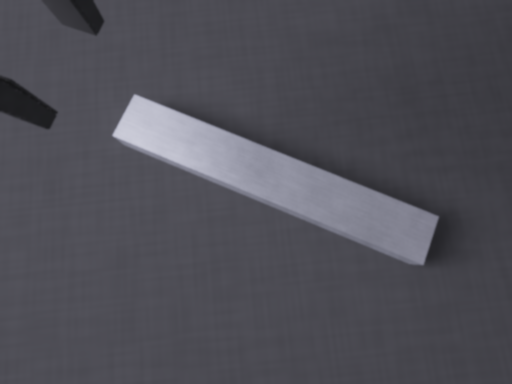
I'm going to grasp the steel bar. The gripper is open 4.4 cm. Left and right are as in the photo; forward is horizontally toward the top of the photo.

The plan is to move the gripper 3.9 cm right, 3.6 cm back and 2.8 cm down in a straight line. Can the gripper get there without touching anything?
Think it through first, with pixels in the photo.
Path of the gripper's tip: (60, 67) to (151, 152)
Height above the table: 9.8 cm to 7.0 cm
Nothing is in the way.
Answer: Yes
